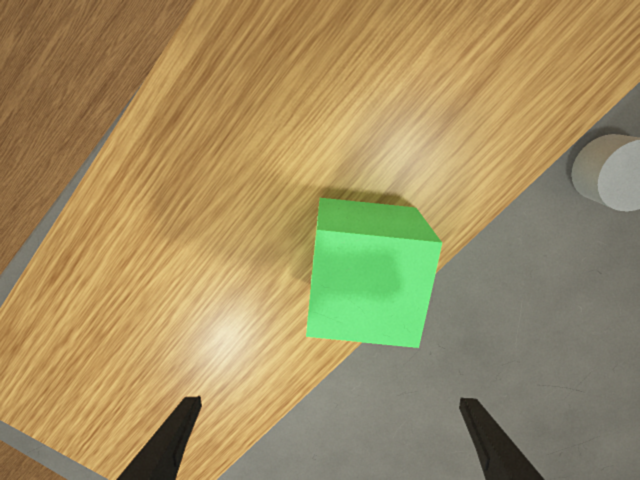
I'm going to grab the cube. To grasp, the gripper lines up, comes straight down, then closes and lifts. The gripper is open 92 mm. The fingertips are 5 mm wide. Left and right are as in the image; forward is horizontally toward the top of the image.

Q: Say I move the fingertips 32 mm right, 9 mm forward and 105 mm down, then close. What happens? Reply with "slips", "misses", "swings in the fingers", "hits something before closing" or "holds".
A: holds

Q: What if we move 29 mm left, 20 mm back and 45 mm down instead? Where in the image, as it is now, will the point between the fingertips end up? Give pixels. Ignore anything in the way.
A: (269, 366)

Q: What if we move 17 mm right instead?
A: (377, 402)

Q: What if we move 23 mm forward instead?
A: (330, 348)

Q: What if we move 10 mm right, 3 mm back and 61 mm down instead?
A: (348, 316)

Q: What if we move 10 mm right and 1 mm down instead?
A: (357, 400)

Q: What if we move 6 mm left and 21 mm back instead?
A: (314, 446)

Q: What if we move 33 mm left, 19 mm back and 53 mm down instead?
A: (262, 352)

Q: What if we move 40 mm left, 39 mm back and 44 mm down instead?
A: (248, 397)
